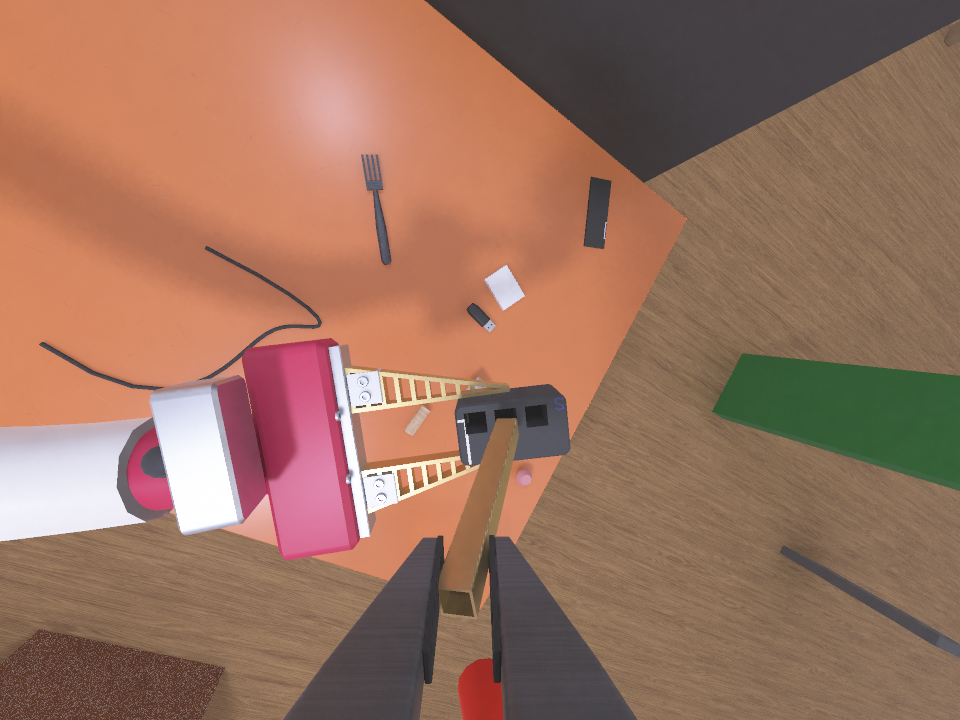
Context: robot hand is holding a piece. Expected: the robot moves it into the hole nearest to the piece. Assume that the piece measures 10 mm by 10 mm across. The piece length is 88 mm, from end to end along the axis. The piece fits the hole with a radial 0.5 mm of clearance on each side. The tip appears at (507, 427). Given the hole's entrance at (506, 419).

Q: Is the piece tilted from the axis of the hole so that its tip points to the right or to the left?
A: right

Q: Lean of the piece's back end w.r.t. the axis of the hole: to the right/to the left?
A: left
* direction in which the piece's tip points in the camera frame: [0.22, -0.33, 0.92]
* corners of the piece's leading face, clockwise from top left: (496, 418), (516, 418), (519, 436), (498, 436)
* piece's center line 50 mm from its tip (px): (486, 499)
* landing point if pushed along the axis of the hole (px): (506, 423)

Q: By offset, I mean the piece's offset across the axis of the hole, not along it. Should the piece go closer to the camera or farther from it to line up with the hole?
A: Closer

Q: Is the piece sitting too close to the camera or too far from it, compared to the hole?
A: Too far

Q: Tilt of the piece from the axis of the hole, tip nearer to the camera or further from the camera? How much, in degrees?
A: nearer, 10 deg

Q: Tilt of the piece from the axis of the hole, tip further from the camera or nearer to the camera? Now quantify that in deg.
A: nearer, 10 deg

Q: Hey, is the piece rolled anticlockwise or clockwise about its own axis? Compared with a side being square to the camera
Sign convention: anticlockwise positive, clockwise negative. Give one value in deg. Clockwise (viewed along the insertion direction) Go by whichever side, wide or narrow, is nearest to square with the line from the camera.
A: 21

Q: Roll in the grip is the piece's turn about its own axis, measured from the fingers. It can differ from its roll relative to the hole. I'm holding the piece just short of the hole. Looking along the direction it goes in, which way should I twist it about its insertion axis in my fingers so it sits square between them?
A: Clockwise

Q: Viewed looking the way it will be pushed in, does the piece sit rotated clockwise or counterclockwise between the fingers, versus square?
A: counterclockwise
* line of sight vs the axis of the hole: 17 deg

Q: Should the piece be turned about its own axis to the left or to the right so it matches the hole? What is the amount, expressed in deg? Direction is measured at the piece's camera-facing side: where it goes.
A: 0 deg
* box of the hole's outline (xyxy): [494, 407, 518, 431]
